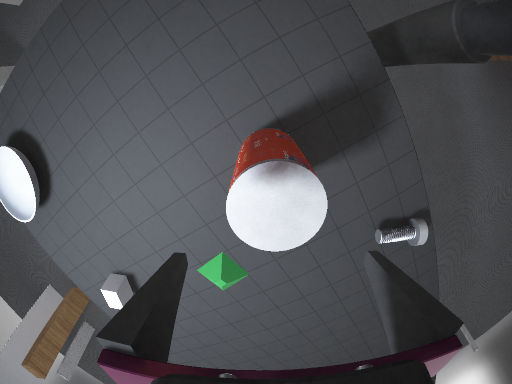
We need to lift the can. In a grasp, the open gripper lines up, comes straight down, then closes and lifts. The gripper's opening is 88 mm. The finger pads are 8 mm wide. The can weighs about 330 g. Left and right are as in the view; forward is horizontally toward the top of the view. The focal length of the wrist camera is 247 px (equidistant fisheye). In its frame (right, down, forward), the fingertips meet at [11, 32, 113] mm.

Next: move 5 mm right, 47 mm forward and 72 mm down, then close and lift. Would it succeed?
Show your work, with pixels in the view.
Open fingertips: [213, 131] and [343, 133]
Their height above the table: 99 mm
Way in: clear.
Between the pads: nothing. They close 10 mm to the side of it.
Answer: No
